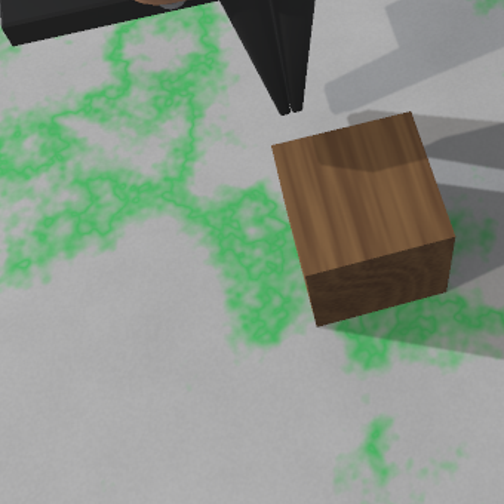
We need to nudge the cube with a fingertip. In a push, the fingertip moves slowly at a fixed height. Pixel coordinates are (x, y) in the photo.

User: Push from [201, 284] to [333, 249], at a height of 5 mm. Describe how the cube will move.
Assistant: It slides along with almost no turn.
